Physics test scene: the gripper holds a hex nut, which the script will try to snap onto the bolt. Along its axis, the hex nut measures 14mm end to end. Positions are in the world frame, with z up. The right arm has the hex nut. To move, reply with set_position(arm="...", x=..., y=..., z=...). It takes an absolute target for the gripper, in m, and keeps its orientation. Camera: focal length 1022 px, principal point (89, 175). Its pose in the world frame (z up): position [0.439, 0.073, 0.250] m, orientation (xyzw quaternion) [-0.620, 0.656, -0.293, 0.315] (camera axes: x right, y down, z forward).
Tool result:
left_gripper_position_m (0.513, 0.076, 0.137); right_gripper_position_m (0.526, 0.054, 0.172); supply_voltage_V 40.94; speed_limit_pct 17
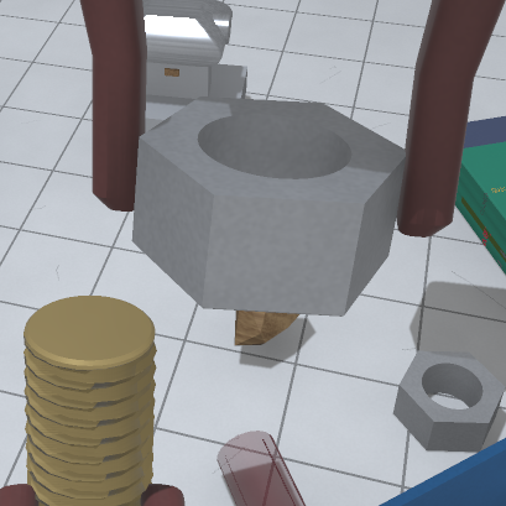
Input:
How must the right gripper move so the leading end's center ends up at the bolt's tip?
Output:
set_position(arm="right", x=0.522, y=0.074, z=0.165)
